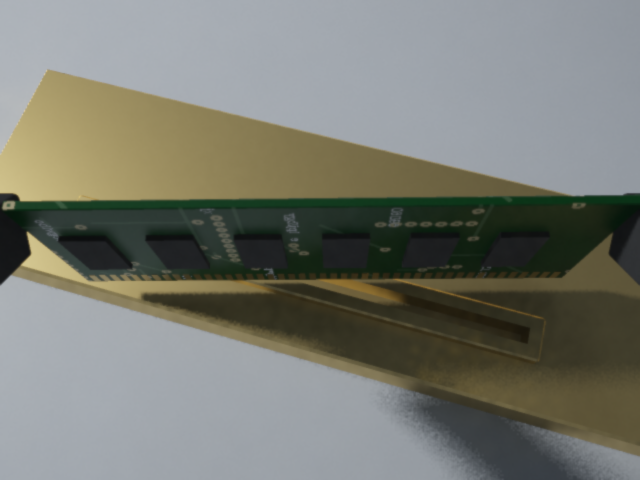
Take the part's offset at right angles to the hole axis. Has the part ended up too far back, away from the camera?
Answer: No

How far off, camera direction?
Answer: 2.3 mm too close to the camera.

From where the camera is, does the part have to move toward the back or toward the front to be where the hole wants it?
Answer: back

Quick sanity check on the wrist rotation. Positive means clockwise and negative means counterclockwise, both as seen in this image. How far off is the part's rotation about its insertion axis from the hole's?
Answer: -16°

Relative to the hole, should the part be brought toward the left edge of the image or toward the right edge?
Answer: It should be brought toward the left edge.

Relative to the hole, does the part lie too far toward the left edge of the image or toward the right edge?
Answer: It lies too far toward the right edge.
